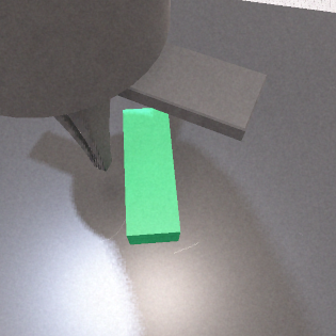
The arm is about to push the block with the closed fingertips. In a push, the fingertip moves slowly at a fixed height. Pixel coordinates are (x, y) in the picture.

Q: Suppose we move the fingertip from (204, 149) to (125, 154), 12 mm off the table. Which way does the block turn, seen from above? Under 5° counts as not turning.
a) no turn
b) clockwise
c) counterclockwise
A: c
